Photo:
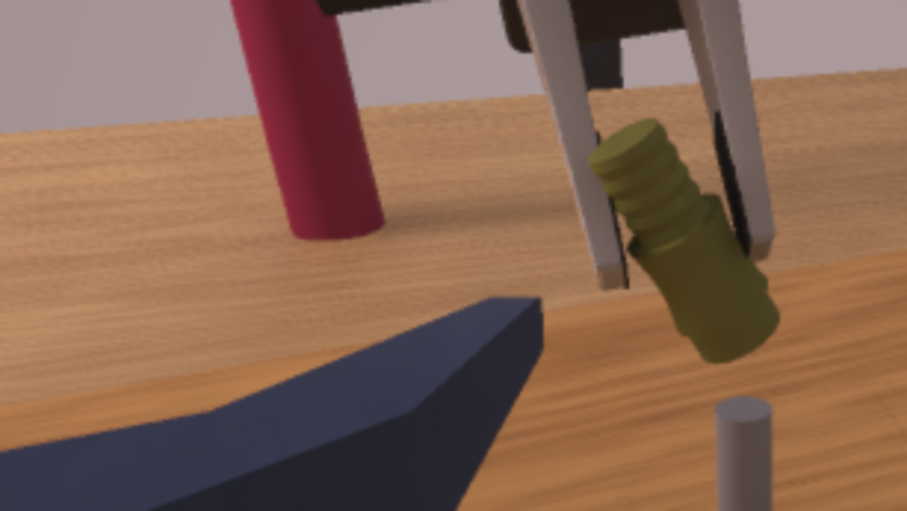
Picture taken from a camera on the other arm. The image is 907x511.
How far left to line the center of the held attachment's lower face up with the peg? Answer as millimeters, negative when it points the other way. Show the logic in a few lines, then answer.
Leading end at [741, 335], peg at [743, 408]
Gap along the axis ≈ 19.1 mm
Pushed straight on, it lands at [742, 418]
Its miss has a component of 1.3 px left
Scale that way ≈ 4.68 px/mm
Offset = 1.3 / 4.68 = 0.3 mm
Answer: -0.3
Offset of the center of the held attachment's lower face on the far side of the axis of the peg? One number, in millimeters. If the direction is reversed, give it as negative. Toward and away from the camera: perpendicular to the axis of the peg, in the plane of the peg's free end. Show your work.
Leading end at [741, 335], peg at [743, 408]
Gap along the axis ≈ 19.1 mm
Pushed straight on, it lands at [742, 418]
Its miss has a component of 9.7 px closer to the camera
Scale that way ≈ 2.11 px/mm
Offset = 9.7 / 2.11 = 4.6 mm
Answer: -4.6
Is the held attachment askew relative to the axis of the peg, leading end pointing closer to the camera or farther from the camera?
farther
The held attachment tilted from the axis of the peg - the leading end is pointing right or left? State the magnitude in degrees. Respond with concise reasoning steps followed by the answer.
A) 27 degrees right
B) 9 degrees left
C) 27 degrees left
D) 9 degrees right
Leading end at [741, 335]
30 mm back along its center line: [669, 217]
If it were straight, that would be at [738, 195]
The difference has a component of 69.1 px left
At about 5.09 px/mm, that's 69.1 / 5.09 = 13.6 mm
Its back end leans asin(13.6 / 30) = 27° that way, so its leading end points right
Answer: A
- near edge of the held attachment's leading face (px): [743, 357]
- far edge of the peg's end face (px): [743, 396]
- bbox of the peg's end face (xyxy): [715, 396, 772, 421]
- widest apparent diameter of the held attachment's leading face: 90 px
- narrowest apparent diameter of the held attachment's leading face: 39 px
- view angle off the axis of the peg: 64 degrees
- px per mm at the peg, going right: 4.6
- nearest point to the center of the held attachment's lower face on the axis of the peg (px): [742, 326]
